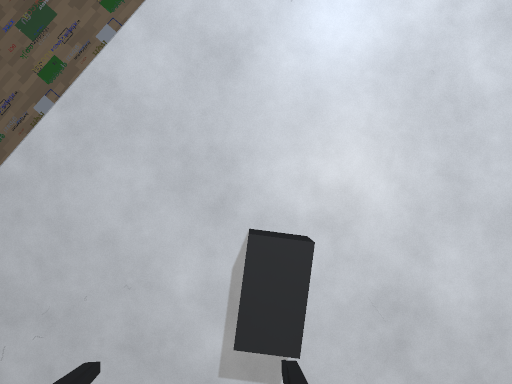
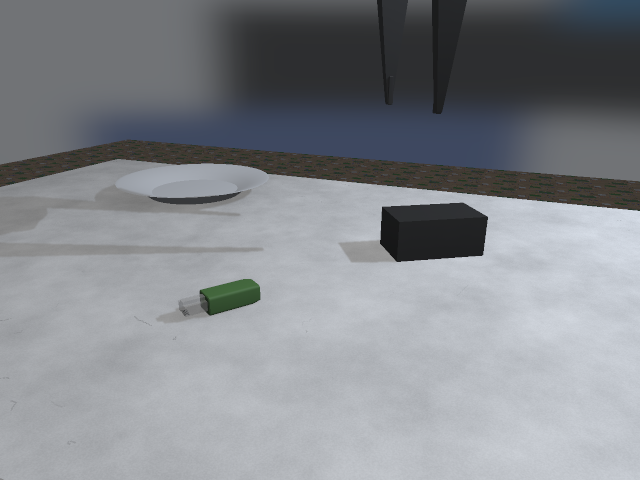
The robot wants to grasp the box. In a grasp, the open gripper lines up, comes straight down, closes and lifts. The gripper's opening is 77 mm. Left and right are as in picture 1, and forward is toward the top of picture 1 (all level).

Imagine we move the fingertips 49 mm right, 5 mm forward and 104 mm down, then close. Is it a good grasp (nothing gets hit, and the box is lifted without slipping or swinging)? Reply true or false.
true

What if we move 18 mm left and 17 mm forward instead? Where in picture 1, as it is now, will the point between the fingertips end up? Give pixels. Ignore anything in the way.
(148, 326)

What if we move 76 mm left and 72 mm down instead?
(90, 310)

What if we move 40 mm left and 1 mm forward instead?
(98, 364)
